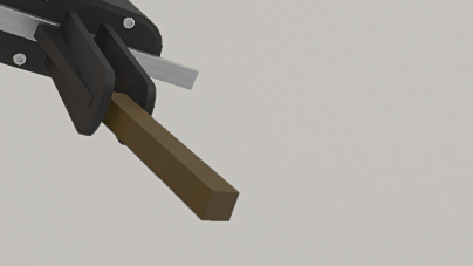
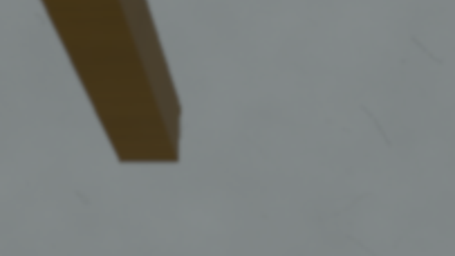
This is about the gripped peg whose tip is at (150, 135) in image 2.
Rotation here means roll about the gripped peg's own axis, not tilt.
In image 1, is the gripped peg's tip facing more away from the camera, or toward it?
toward
